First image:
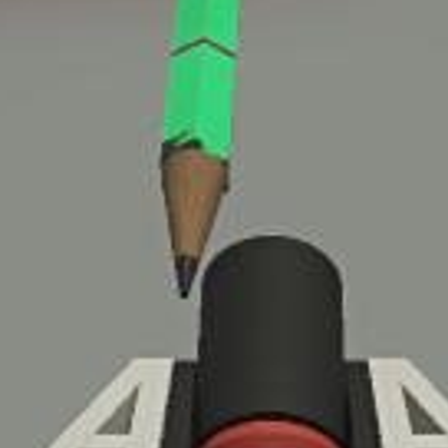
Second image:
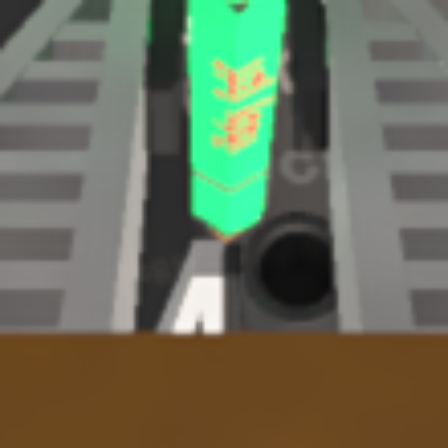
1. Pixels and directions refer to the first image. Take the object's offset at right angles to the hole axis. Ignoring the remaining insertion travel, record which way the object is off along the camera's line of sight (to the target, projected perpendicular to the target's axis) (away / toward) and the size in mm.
Away, 3.1 mm
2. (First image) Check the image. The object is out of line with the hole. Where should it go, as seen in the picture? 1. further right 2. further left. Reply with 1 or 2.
1
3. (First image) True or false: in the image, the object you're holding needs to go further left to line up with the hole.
False
